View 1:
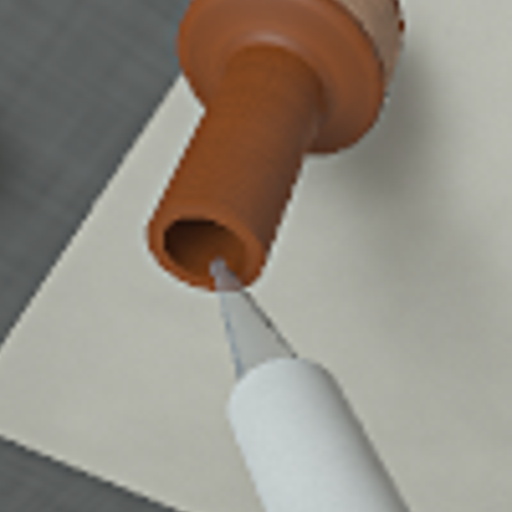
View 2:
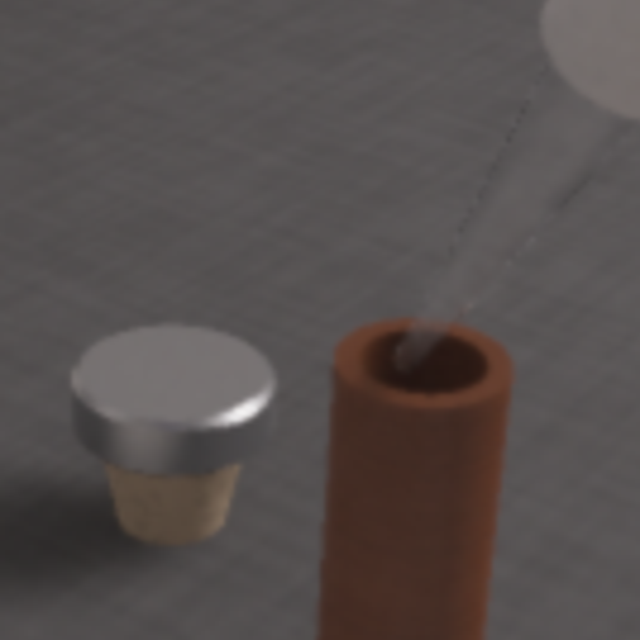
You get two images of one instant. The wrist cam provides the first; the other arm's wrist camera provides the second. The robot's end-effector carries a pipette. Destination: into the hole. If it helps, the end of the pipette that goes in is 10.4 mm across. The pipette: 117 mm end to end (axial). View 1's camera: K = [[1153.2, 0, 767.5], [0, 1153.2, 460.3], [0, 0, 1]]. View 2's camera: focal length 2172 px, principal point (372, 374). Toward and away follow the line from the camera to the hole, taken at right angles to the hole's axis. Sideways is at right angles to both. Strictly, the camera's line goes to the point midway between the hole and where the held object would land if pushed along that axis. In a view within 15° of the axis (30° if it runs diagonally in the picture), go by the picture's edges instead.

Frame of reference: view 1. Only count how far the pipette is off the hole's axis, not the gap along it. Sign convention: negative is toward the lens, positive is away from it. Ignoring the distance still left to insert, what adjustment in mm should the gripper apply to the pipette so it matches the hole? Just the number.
-1.4
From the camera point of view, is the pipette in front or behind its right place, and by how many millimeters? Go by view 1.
Behind, 1.4 mm
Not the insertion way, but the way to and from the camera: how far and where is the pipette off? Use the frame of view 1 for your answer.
1.4 mm too far from the camera
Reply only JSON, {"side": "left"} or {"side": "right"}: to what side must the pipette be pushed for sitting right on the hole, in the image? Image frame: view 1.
{"side": "left"}
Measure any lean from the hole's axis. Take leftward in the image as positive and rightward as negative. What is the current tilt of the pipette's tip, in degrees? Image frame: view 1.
17°
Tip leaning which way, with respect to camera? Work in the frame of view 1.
Away from the camera.
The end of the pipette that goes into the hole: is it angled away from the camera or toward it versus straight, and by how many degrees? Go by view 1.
Away from the camera, 26°
